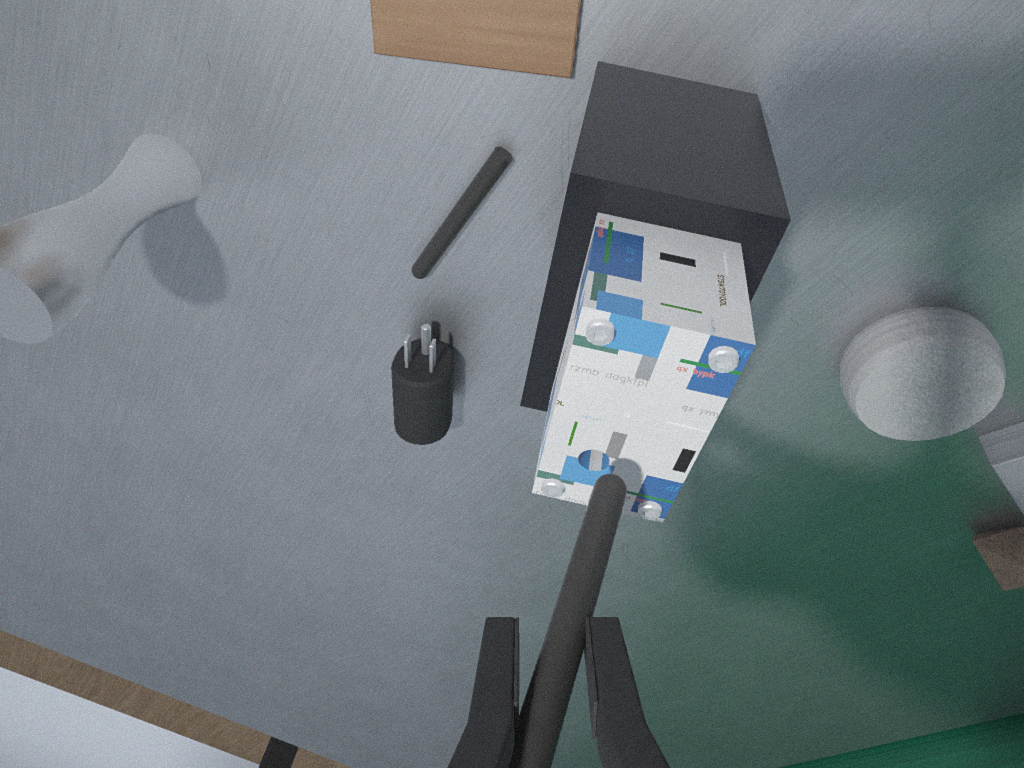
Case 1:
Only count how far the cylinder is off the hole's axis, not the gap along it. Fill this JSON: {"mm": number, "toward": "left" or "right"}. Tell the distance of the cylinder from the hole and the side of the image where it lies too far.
{"mm": 5.9, "toward": "right"}
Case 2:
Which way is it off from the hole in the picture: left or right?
Right
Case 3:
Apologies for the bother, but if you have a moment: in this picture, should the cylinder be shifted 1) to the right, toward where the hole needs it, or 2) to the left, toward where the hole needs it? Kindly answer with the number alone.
2
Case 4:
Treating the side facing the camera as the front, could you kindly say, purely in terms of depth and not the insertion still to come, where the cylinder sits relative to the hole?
In front of it
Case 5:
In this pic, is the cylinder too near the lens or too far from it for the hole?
Too near
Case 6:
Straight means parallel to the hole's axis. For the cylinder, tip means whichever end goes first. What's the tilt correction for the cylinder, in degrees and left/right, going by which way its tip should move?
9.4° left
